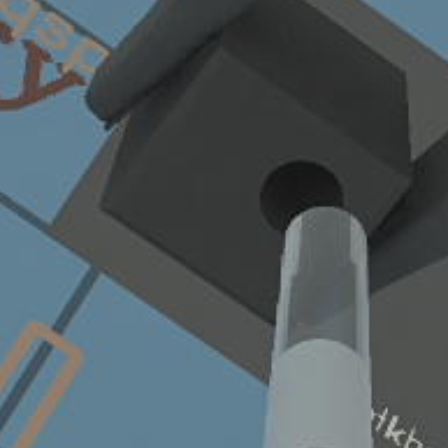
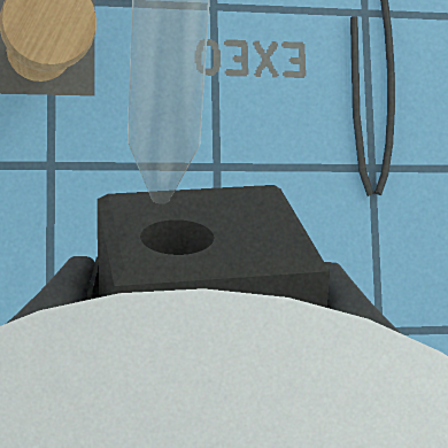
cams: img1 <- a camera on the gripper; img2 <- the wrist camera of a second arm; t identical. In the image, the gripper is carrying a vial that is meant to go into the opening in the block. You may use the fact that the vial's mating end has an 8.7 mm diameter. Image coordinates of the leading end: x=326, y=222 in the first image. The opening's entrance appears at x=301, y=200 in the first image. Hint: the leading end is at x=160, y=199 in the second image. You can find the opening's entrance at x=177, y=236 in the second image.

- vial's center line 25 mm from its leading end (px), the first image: x=323, y=305
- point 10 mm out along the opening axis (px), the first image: x=298, y=234
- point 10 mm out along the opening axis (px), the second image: x=178, y=163
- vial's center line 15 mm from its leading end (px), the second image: x=166, y=85
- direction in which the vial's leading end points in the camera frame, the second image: [-0.05, 0.92, 0.39]
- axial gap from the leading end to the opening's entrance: 6.0 mm
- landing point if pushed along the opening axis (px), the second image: x=160, y=243
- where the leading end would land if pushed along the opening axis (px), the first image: x=327, y=201
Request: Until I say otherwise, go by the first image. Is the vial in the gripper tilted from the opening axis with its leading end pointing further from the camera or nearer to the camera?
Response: further
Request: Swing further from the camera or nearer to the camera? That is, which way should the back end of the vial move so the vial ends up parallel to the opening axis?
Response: further
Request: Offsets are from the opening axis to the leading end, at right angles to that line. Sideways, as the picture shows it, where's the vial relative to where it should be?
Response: Too far right
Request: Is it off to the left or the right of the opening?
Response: right
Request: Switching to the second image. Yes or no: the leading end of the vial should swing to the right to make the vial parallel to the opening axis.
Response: yes
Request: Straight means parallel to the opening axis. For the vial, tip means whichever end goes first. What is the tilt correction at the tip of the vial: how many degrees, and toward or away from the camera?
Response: 2.5° toward the camera
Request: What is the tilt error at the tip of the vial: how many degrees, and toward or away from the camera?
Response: 2.5° away from the camera
